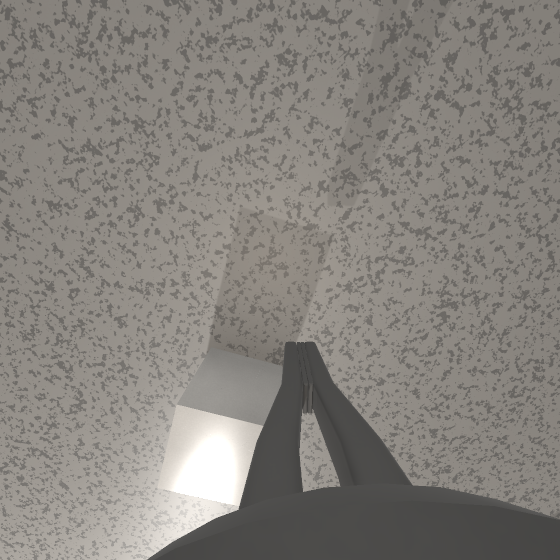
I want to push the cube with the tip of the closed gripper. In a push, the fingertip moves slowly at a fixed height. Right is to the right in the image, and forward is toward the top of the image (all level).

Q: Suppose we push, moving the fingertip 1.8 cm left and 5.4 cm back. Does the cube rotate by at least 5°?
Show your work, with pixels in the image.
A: The push goes from (300, 353) to (264, 444).
In the image, it goes mostly down.
The center of mass is at (230, 416). Projected to the push's height, it's at (222, 444).
The push's line passes right of the center of mass.
Pushing down, right of the center of mass, turns it clockwise.
Answer: Yes

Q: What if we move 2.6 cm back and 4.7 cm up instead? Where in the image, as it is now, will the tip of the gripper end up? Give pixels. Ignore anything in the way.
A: (313, 518)

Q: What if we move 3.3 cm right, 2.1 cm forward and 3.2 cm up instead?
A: (412, 348)

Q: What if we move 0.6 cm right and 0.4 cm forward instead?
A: (312, 345)

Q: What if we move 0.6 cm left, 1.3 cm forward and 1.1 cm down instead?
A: (287, 319)

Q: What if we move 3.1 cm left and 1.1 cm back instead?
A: (237, 372)

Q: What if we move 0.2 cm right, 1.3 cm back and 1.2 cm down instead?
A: (301, 362)

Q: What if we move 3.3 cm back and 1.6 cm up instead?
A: (302, 439)
